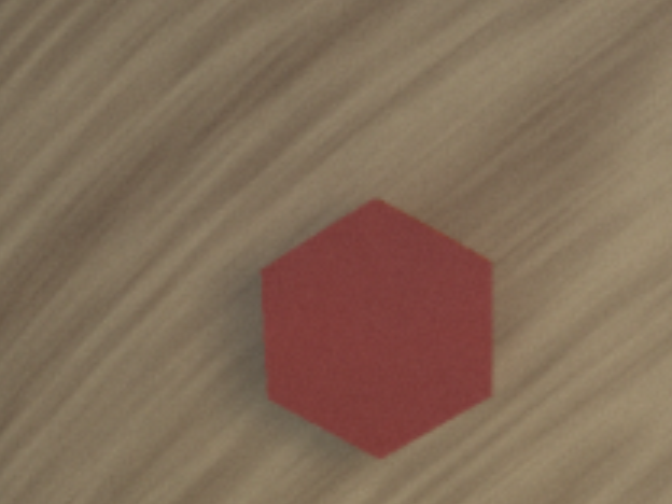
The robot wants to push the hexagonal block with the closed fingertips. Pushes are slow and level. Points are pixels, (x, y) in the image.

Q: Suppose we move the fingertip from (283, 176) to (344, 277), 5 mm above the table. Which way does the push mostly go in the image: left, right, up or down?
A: down

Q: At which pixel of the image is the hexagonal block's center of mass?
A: (378, 328)

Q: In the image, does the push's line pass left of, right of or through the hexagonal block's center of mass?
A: Through it

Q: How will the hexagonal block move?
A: It slides along with almost no turn.
